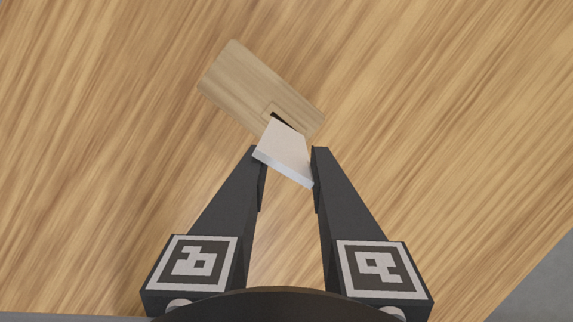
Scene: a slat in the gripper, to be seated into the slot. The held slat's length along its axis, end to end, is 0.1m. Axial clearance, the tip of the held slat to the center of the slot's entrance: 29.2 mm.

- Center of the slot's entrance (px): [284, 123]
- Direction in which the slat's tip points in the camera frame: [0.03, -0.27, 0.96]
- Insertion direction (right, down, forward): [-0.07, -0.24, 0.97]
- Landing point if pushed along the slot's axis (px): [284, 123]
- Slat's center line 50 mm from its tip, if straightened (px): [294, 140]
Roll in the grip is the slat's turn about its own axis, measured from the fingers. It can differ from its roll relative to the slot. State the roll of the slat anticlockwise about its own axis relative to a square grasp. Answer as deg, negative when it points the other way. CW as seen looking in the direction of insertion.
-30
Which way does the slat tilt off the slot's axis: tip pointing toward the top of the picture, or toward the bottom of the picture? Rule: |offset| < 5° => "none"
none
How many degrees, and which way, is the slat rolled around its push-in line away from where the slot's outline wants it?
8° counterclockwise.
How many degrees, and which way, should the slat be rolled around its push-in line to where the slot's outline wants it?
8° clockwise.
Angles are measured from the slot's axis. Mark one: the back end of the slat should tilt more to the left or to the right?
right
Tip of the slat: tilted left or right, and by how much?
Right by 5°
